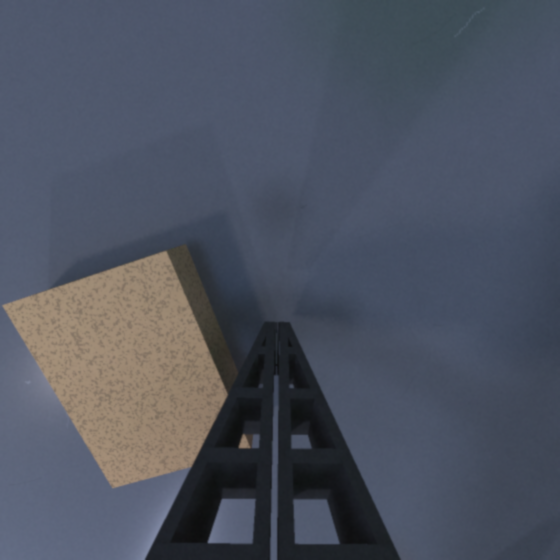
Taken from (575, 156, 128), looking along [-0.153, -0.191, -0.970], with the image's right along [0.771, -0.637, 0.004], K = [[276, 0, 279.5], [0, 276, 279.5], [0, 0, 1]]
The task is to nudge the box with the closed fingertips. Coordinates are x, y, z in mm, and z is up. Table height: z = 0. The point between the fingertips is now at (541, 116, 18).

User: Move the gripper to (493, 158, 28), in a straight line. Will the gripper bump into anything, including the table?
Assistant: Yes.

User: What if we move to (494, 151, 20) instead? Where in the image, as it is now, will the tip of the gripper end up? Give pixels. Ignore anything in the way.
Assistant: (139, 342)
